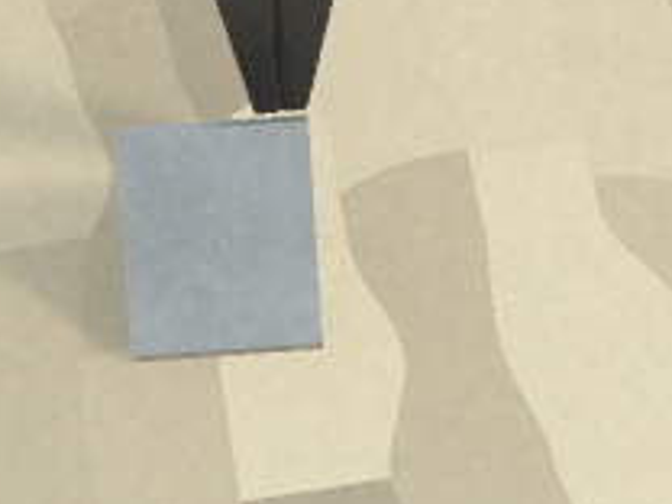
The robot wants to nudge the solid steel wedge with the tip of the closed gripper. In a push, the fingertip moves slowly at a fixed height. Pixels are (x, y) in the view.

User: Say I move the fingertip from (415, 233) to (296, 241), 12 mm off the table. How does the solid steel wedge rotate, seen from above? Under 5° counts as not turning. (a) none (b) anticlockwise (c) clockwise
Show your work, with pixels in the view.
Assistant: In the view, it goes mostly left.
The center of mass is at (219, 234). Projected to the push's height, it's at (219, 242).
The push's line passes through the center of mass.
Pushing left, through the center of mass, slides it with almost no turn.
Answer: a
